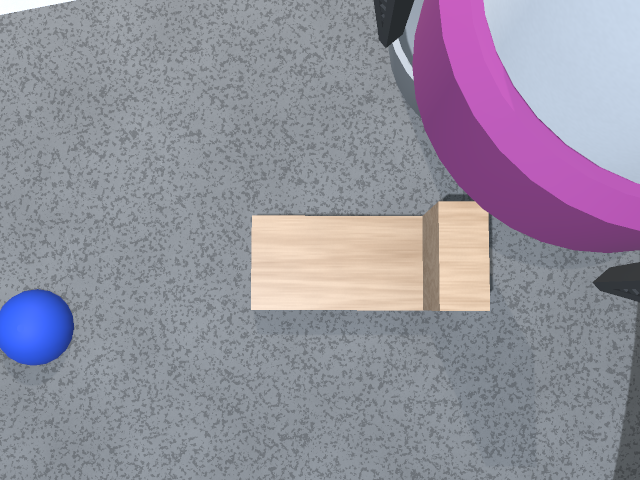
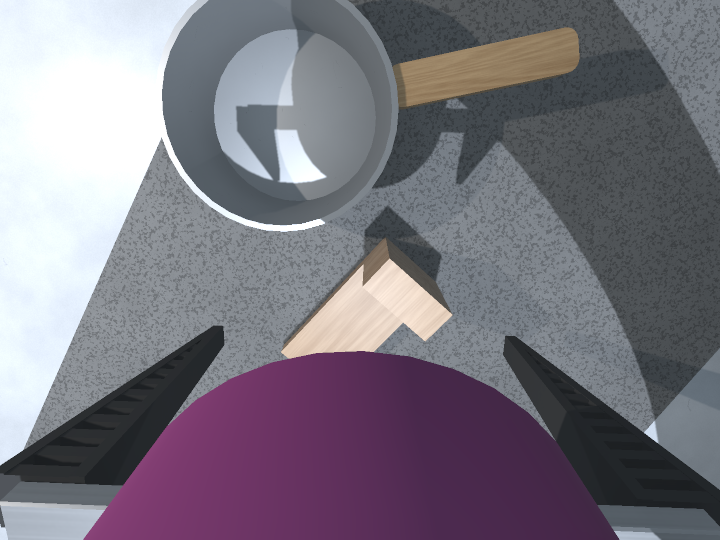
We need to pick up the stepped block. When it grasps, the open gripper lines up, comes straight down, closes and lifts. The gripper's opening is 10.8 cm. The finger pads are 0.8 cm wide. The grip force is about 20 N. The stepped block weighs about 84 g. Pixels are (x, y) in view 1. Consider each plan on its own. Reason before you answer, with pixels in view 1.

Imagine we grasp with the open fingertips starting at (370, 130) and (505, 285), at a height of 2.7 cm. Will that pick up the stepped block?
Way in: clear.
The fingers overlap it by 4.0 cm from their tips.
They meet a corner or a slope.
That's too steep for friction to hold.
Answer: No.

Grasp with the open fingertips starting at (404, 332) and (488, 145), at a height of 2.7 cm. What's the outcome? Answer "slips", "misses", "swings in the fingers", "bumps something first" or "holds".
Way in: a finger hits the pan at (506, 124).
Answer: bumps something first
